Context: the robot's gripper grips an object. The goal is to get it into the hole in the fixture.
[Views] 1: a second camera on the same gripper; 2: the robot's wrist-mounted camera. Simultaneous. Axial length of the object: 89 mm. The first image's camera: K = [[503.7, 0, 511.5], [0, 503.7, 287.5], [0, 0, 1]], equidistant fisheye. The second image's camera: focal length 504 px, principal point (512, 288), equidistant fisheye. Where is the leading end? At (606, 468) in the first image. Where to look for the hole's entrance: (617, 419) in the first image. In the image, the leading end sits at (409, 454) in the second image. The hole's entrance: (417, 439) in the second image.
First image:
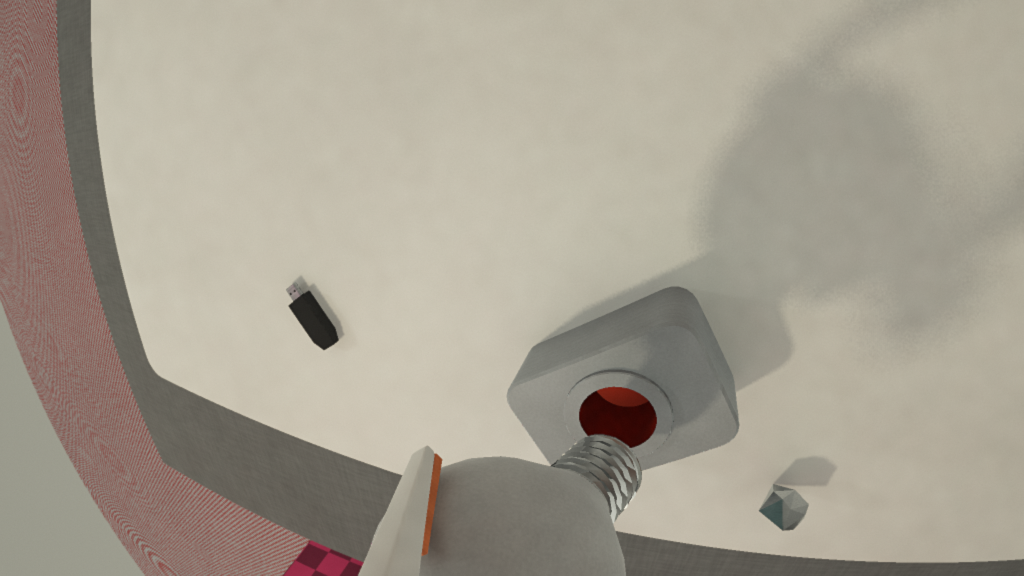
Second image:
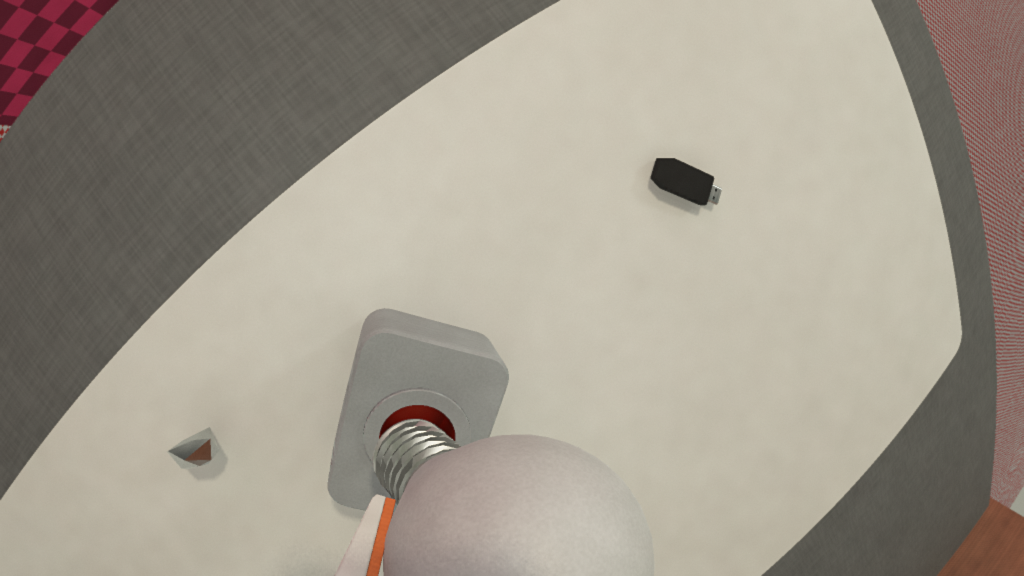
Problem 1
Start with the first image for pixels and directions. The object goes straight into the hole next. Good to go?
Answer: Not yet. Tilt the object's rear end 17.5° to the right and 10.4° further from the camera, pivoting on its leading end. Shift the object 6.1 mm nearer to the camera. Then guide it straight in.
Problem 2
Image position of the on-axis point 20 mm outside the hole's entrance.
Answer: (608, 458)
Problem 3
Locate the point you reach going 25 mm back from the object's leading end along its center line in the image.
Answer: (569, 507)
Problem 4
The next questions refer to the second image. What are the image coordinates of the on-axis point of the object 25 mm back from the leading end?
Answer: (445, 492)
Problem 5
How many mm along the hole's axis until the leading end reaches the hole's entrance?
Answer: 18.5 mm
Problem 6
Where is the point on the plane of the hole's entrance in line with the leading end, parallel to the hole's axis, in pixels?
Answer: (406, 427)
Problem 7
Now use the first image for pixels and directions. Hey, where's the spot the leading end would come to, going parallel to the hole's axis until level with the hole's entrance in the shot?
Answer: (614, 432)
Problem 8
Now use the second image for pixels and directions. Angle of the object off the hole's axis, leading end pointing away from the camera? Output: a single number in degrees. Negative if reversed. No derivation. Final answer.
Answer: 1.3
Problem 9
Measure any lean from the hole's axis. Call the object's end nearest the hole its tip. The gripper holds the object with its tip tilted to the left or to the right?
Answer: The tip is tilted to the left.
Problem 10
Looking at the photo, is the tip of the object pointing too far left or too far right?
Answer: It's pointing too far left.
